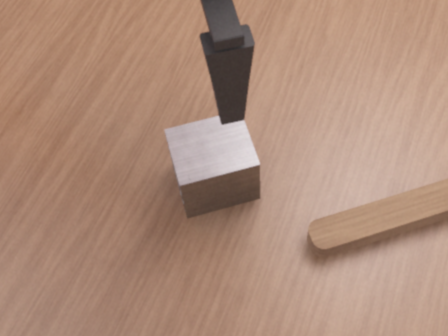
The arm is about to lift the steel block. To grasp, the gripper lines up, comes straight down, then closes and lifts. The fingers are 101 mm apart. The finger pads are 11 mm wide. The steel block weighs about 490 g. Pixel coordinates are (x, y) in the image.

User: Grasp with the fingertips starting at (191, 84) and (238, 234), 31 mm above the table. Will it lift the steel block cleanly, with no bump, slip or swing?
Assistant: Yes.
